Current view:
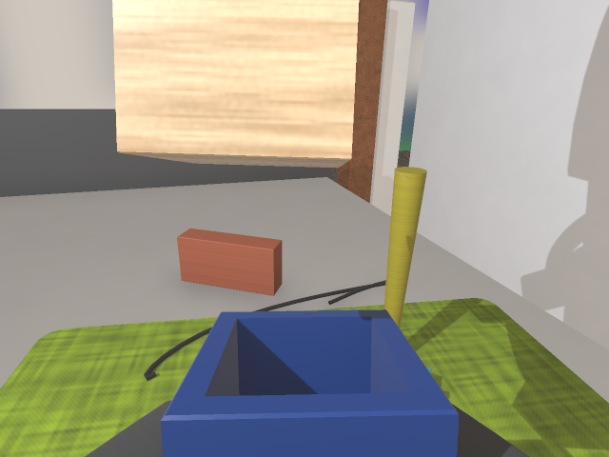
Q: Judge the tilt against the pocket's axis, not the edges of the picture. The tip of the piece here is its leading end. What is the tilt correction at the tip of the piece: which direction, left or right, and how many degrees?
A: Right, 2°
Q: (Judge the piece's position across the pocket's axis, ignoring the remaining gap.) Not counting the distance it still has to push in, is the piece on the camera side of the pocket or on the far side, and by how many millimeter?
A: On the camera side, 4.7 mm.
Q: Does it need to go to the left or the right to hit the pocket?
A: right
